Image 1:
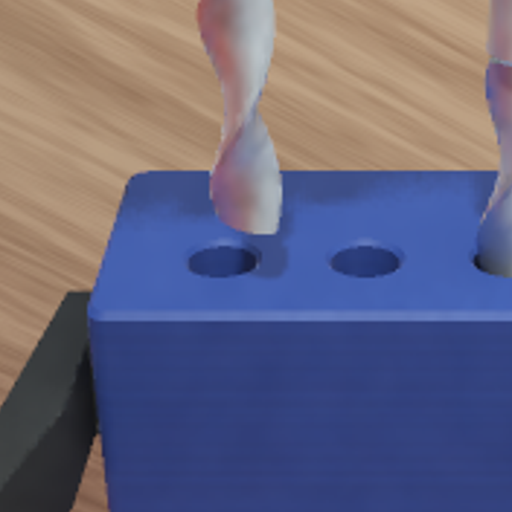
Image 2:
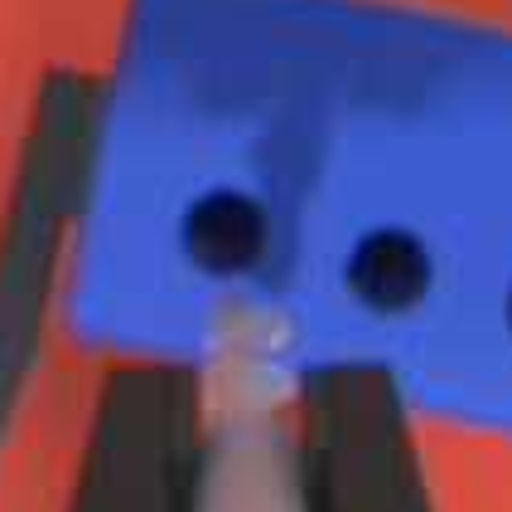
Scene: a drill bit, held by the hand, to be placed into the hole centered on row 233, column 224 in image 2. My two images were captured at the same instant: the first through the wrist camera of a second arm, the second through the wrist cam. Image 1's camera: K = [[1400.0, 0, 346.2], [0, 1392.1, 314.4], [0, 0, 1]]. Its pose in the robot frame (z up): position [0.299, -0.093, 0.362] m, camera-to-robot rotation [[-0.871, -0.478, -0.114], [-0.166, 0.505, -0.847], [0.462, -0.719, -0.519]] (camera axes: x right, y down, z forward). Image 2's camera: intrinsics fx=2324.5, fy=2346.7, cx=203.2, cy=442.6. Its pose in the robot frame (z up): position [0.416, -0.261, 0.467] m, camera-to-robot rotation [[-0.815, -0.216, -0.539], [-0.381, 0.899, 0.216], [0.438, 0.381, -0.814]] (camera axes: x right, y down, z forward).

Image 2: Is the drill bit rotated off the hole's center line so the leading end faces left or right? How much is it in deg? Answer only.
Right, 1°
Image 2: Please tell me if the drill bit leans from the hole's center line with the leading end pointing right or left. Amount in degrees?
Right, 1°
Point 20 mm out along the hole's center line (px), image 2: (227, 266)
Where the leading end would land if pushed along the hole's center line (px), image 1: (249, 284)
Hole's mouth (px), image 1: (221, 257)
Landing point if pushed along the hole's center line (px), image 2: (246, 302)
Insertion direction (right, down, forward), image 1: [0.00, 0.86, 0.51]
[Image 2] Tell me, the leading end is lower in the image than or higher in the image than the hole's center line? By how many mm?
Lower, 6.8 mm
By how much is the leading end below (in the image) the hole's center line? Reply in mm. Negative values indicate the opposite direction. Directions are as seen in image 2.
6.8
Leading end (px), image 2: (248, 317)
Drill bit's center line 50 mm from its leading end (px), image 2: (249, 477)
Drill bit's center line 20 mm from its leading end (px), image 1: (237, 51)
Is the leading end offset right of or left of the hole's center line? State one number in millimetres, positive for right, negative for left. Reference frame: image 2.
2.1
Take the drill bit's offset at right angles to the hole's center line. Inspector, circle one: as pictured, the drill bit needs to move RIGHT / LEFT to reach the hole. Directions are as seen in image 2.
Left
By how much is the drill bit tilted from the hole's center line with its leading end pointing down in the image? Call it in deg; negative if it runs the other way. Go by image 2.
-3
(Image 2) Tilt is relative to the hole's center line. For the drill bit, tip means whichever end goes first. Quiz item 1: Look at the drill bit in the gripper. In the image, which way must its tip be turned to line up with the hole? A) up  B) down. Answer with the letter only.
B
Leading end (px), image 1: (247, 222)
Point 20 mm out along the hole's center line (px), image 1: (213, 95)
